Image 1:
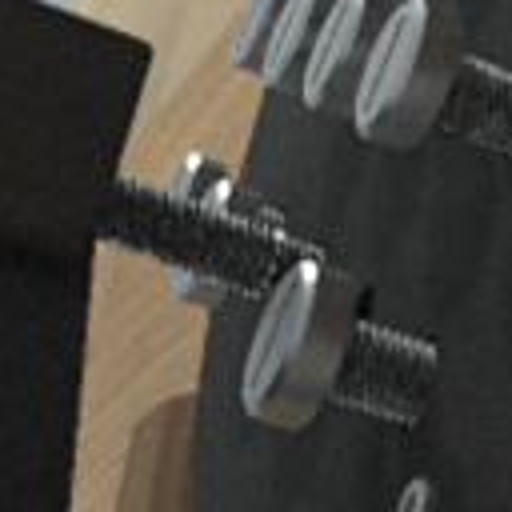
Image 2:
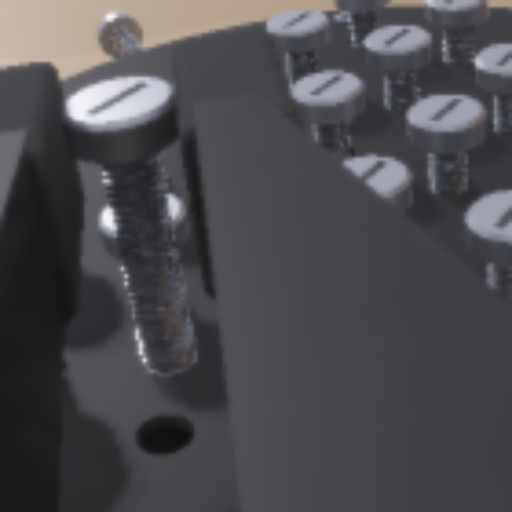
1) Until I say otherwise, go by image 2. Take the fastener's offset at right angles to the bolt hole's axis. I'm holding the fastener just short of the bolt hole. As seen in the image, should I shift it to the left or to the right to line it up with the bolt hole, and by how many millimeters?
To the left, 2.2 mm

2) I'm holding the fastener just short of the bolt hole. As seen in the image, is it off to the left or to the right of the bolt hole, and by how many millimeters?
To the right, 2.2 mm

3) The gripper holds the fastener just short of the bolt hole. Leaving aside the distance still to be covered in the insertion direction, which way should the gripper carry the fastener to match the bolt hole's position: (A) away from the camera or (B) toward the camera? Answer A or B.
B
